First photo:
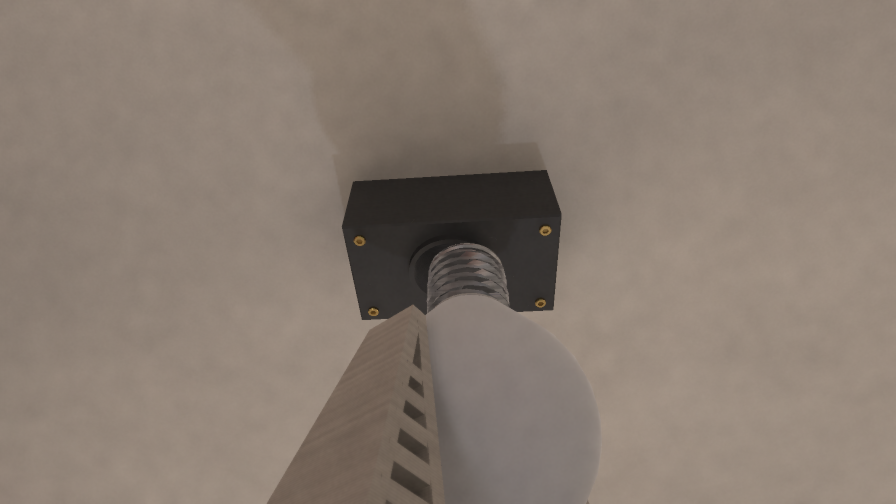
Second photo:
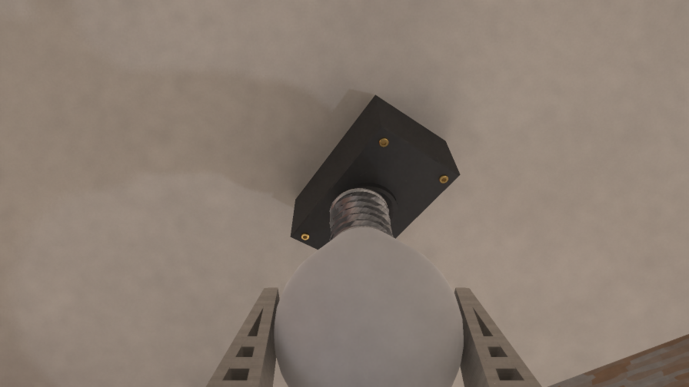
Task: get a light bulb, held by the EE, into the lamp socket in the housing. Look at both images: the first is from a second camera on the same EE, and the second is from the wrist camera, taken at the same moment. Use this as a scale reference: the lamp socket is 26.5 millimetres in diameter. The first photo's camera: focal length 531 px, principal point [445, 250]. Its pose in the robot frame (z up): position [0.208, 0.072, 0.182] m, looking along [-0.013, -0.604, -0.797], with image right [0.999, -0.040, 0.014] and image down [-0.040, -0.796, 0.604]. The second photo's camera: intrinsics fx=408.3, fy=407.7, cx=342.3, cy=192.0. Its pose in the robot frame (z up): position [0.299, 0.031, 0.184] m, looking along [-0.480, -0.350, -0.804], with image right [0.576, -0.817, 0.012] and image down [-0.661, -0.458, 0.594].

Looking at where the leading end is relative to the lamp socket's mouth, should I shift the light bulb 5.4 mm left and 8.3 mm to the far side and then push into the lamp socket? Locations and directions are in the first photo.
Yes. It's already straight, so go ahead.
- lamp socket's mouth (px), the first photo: [450, 273]
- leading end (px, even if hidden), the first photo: [465, 271]
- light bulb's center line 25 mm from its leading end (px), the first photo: [469, 325]
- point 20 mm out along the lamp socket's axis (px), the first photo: [451, 311]
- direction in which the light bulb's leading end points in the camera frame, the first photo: [-0.01, -0.60, 0.80]
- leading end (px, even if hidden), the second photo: [359, 210]
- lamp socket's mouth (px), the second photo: [365, 212]
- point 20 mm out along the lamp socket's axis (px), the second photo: [368, 241]
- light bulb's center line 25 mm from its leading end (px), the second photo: [362, 250]
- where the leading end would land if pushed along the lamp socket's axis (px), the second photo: [358, 196]
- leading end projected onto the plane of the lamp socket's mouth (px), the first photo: [464, 254]
